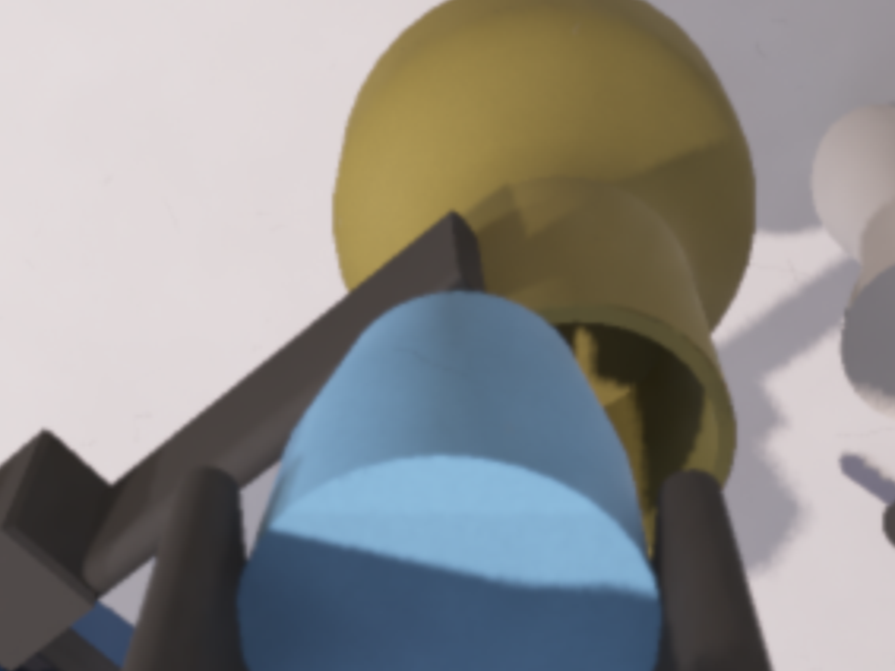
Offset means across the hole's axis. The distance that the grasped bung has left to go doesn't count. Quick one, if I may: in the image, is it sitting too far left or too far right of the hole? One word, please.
left
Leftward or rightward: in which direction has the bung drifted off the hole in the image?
Leftward
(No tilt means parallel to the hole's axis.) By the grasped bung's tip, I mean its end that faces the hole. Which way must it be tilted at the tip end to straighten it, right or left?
left
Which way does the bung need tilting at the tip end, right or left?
Left
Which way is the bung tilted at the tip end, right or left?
Right
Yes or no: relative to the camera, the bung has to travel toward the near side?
No
